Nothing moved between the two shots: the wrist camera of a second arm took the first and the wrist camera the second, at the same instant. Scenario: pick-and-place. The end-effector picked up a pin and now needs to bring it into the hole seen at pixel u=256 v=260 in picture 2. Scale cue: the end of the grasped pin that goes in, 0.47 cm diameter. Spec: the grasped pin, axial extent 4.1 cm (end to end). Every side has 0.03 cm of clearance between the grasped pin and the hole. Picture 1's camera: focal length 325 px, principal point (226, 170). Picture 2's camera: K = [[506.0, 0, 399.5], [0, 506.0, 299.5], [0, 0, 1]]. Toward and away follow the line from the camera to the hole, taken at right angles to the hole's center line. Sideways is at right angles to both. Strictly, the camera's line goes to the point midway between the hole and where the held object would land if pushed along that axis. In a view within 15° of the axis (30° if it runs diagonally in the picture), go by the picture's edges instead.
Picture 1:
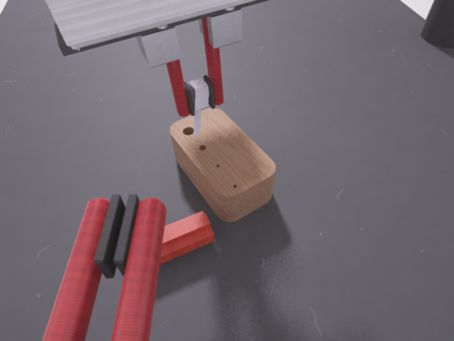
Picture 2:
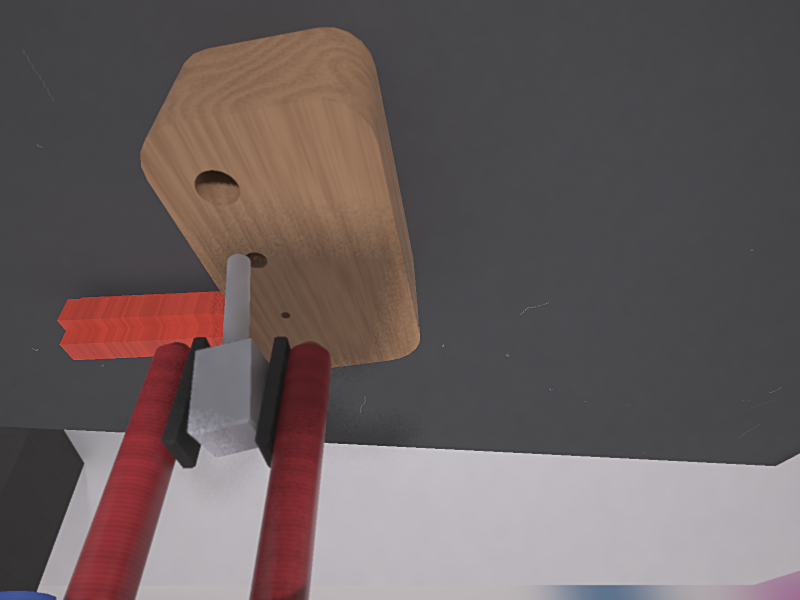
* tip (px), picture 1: (196, 133)
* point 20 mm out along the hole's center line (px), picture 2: (242, 328)
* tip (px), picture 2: (239, 262)
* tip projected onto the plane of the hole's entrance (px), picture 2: (244, 236)
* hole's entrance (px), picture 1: (202, 147)
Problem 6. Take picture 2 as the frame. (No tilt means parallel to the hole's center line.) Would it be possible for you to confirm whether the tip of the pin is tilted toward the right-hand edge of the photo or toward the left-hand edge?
It is tilted toward the left-hand edge.
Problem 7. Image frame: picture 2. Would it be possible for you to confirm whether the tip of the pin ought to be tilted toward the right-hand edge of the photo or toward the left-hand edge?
It ought to be tilted toward the right-hand edge.
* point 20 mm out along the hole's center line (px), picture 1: (200, 127)
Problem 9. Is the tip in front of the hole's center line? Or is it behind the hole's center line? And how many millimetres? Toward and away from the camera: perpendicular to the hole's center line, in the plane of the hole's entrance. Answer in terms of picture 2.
7 mm in front
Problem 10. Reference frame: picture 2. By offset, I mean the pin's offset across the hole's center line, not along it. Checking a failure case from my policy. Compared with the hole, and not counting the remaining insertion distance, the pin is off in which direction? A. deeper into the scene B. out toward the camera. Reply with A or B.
B
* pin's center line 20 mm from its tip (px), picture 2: (236, 336)
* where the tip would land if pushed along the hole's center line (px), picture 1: (197, 141)
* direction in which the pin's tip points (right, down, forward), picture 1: [-0.10, 0.68, 0.73]
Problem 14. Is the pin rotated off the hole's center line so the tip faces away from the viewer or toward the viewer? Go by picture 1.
toward
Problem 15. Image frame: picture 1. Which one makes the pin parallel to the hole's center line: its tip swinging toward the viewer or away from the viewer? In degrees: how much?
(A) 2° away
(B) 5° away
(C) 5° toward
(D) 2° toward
A
